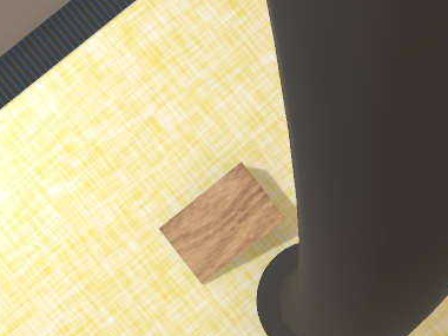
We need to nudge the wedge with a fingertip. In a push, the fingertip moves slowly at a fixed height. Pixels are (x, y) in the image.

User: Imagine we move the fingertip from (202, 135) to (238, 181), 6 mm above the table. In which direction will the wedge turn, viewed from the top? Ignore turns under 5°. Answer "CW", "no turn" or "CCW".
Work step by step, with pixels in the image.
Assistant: In the image, it goes mostly down.
The center of mass is at (232, 215).
The push's line passes right of the center of mass.
Pushing down, right of the center of mass, turns it clockwise.
Answer: CW
